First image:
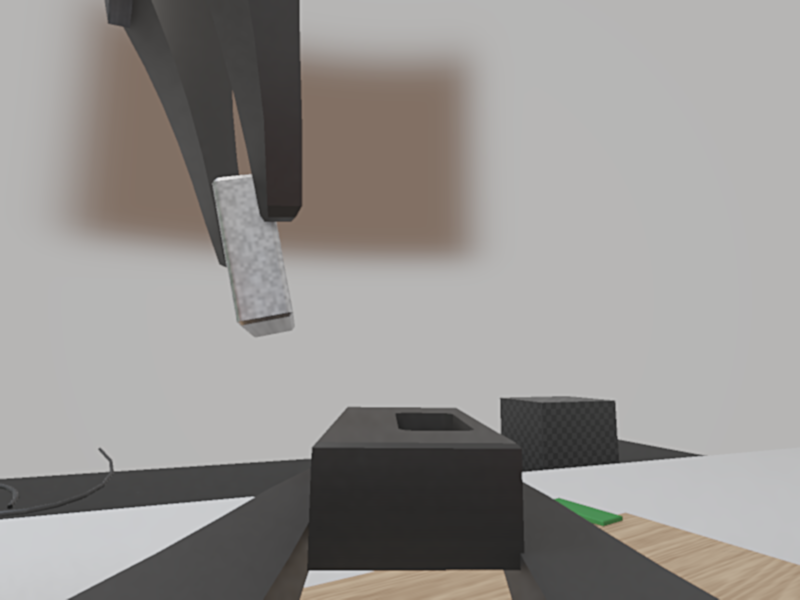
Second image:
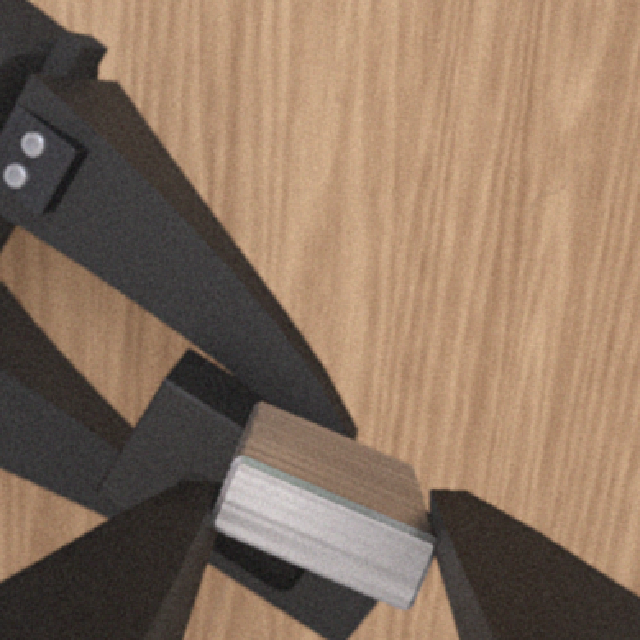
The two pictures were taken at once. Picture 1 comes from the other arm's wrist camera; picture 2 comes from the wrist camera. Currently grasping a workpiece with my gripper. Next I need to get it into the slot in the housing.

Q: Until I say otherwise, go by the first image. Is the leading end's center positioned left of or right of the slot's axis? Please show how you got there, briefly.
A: Leading end at (270, 328), slot at (429, 420)
Gap along the axis ≈ 19.6 mm
Pushed straight in, it lands at (266, 418)
Its miss has a component of 163.4 px left
Scale that way ≈ 4.63 px/mm
Offset = 163.4 / 4.63 = 35.3 mm
Final answer: Left
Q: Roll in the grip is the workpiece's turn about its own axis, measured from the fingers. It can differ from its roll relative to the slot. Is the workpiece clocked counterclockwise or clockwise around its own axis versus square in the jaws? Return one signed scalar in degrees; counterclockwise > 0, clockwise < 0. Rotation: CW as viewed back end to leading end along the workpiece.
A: -22
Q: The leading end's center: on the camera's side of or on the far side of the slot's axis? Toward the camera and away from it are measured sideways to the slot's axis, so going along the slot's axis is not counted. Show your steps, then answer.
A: The first image: leading end at (270, 328), slot at (429, 420)
The second image: leading end at (324, 460), slot at (238, 531)
Let g be the gap along the axis, d the offset away from the first image's camera, and s the offset to the right in the first image
s ≈ -35.3 mm
In the first image it looks 19.3 mm out along the axis: 0.99 g + 0.11 d + 0.02 s = 19.3
In the second image it looks 9.5 mm across the axis (right is positive): 0.99 d - 0.14 s = 9.5
Solving: g = 19.7 mm, d = 4.6 mm
Final answer: Far side
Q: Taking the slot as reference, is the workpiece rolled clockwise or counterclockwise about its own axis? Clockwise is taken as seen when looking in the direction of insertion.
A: Counterclockwise
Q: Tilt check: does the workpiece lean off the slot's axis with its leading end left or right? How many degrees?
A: Right, 13°
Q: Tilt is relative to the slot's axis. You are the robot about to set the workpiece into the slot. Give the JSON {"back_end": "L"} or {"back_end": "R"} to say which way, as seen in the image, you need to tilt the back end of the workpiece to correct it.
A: {"back_end": "R"}
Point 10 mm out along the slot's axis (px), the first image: (429, 373)
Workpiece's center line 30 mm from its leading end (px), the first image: (247, 201)
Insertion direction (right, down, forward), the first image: [-0.01, 0.99, -0.14]
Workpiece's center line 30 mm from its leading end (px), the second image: (323, 534)
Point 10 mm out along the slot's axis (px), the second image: (226, 561)
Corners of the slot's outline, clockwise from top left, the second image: (188, 464), (321, 550), (286, 597), (156, 513)
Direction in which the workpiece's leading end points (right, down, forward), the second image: [0.06, -0.05, 1.00]
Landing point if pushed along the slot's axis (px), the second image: (336, 410)
